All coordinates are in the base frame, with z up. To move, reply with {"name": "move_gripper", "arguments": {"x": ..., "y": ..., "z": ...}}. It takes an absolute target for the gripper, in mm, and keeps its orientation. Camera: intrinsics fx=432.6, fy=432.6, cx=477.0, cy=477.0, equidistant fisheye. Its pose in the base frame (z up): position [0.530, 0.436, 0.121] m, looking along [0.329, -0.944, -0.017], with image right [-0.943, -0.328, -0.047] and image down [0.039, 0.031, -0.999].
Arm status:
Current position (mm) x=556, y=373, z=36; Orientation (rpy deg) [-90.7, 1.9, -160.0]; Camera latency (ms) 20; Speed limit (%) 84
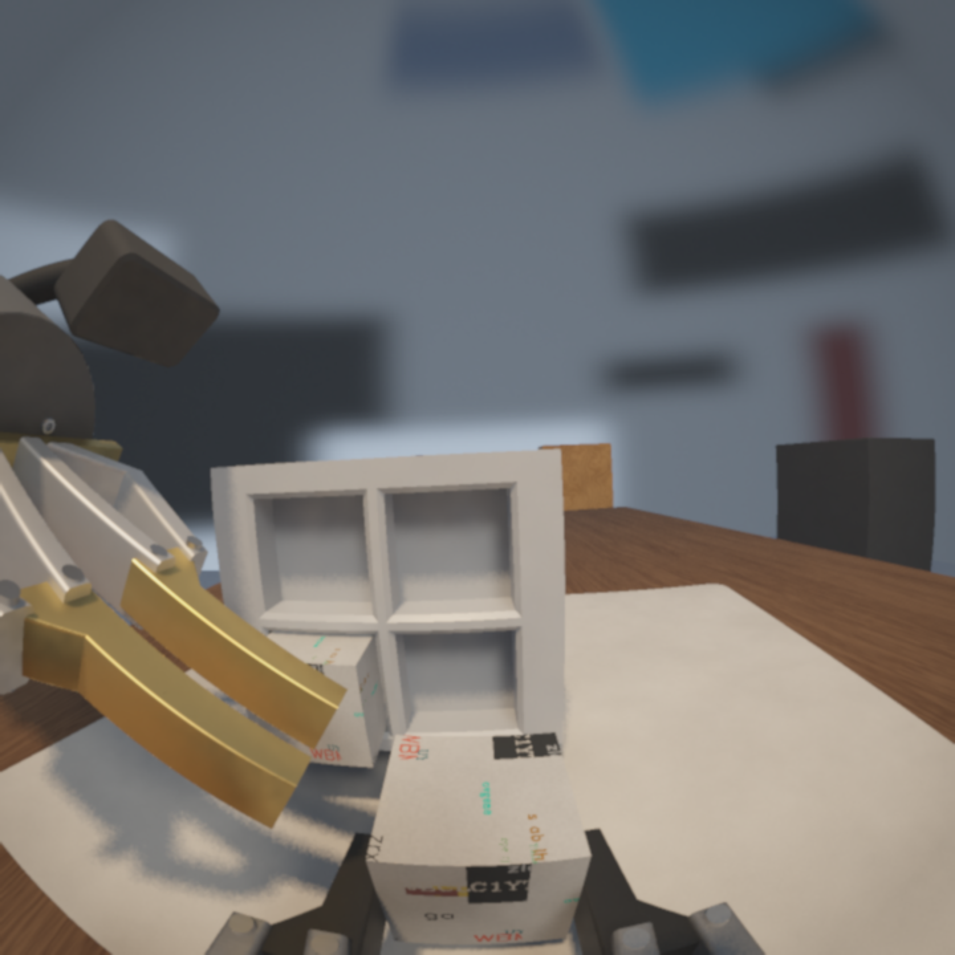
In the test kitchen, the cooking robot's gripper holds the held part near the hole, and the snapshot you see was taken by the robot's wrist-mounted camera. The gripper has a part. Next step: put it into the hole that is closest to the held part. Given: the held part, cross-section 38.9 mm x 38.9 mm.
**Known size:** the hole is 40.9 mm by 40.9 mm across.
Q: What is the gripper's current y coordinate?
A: 373
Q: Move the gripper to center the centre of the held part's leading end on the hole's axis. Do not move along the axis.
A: {"name": "move_gripper", "arguments": {"x": 561, "y": 375, "z": 45}}
